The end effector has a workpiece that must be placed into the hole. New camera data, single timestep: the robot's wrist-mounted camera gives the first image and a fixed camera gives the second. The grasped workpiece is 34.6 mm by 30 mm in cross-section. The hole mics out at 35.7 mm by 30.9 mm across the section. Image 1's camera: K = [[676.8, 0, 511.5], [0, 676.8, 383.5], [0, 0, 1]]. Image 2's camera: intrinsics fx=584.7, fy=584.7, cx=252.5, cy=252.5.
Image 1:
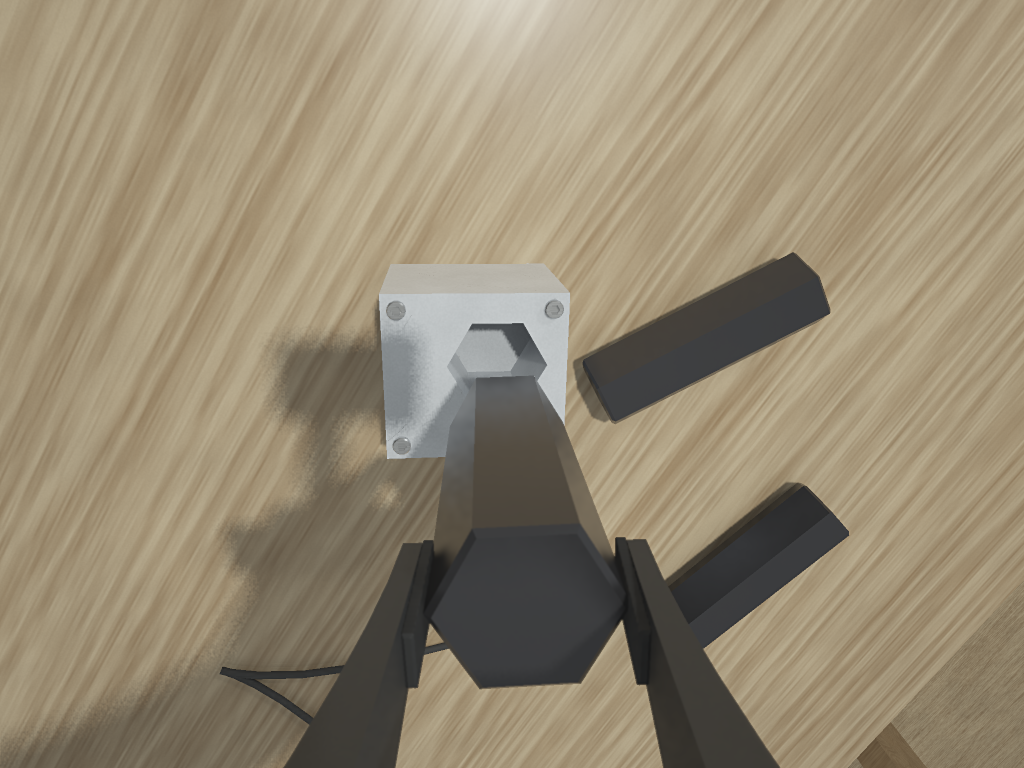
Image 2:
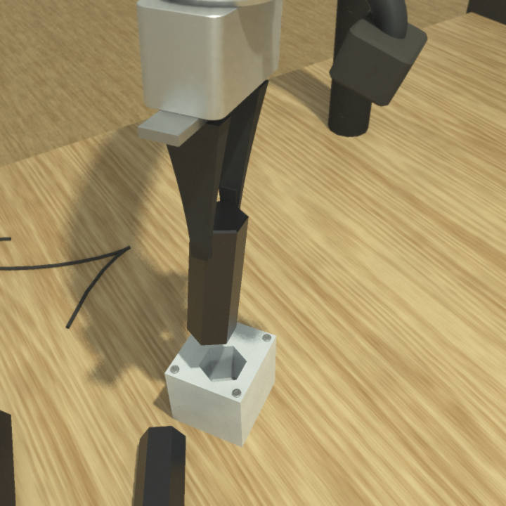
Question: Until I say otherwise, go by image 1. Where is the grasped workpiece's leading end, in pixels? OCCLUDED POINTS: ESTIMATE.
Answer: [506, 423]

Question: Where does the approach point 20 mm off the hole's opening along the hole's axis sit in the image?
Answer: [502, 384]

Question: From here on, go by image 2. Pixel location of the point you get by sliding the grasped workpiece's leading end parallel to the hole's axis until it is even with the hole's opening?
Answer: [214, 360]

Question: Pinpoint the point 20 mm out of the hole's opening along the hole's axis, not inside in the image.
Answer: [221, 346]

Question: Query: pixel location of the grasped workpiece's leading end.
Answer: [211, 329]

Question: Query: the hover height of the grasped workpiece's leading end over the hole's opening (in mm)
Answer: 35.7 mm

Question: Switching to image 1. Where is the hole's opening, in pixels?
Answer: [497, 365]

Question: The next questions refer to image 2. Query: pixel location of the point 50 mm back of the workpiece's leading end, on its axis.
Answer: [215, 277]

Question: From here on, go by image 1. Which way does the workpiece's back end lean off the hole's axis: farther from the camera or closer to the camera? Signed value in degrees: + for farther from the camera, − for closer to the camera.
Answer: -5

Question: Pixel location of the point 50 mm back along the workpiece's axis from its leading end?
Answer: [514, 488]

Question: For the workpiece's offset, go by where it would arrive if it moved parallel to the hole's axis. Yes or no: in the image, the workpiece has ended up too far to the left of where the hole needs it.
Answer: Yes

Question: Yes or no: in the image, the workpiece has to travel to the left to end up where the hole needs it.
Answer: No

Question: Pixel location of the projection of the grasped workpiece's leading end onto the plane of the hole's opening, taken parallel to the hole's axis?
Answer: [496, 384]

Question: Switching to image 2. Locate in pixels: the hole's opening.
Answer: [222, 363]

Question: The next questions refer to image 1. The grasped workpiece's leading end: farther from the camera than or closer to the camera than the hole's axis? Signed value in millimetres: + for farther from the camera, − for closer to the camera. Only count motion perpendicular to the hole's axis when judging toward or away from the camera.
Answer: 6.7

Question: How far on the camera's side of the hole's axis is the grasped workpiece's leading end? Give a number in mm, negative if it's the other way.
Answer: -6.7

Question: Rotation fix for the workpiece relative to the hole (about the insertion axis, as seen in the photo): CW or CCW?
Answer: CW
